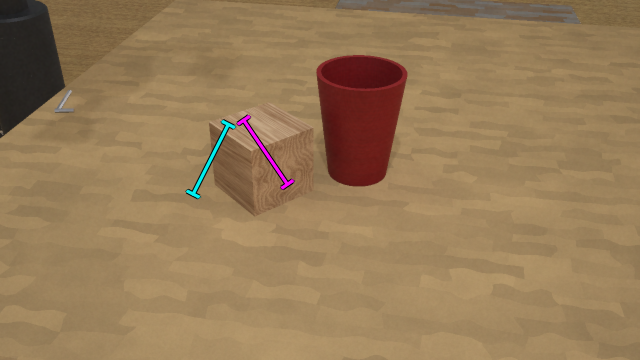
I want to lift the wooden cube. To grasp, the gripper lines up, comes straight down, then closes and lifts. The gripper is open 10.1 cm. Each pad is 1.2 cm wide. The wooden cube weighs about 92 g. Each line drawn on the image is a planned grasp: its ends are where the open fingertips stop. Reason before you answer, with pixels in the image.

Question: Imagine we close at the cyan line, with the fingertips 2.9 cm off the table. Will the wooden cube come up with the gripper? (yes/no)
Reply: Open fingertips: (193, 194) and (228, 124)
Way in: clear.
The fingers overlap it by 2.5 cm from their tips.
They meet a corner or a slope.
That's too steep for friction to hold.
Answer: no
